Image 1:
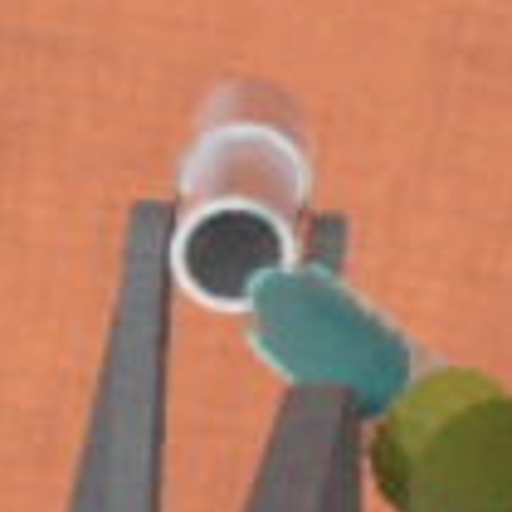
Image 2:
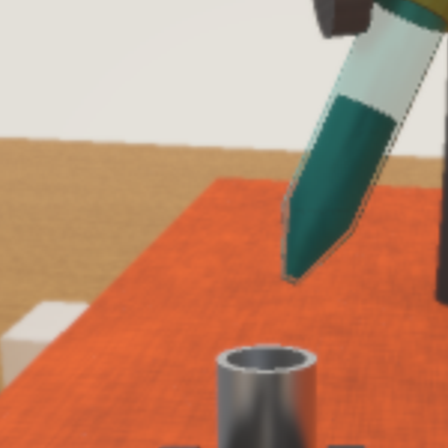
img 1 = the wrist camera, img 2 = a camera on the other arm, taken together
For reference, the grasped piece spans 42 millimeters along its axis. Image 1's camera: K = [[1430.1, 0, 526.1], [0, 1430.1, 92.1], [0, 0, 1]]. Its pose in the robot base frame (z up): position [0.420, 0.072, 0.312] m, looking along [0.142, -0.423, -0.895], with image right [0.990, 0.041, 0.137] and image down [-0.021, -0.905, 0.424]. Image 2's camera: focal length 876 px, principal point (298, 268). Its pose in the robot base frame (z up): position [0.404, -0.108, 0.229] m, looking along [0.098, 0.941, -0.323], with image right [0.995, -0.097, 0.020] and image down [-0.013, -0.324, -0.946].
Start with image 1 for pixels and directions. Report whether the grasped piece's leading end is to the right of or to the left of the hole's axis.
right
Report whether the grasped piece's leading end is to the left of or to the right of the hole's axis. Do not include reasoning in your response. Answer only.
right
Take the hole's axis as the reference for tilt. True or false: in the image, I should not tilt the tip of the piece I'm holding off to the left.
True
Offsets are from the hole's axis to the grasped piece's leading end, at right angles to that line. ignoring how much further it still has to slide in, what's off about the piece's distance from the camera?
it's too close
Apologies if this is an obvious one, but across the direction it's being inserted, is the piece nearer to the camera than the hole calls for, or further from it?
nearer
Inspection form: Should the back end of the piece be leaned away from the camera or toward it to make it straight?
The back end should be leaned 5° away from the camera.
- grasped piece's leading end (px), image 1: (259, 281)
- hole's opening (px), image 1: (233, 255)
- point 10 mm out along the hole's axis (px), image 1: (228, 295)
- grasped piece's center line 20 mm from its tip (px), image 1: (348, 359)
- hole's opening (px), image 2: (266, 358)
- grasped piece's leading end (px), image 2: (289, 281)
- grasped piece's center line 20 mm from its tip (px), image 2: (355, 135)
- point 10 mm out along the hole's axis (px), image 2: (266, 280)
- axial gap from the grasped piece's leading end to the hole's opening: 10 mm
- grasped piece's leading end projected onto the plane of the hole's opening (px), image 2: (289, 355)
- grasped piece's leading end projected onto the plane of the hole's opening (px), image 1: (262, 244)
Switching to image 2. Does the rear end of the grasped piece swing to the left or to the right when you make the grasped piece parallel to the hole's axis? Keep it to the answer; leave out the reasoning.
left
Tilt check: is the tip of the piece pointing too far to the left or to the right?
left
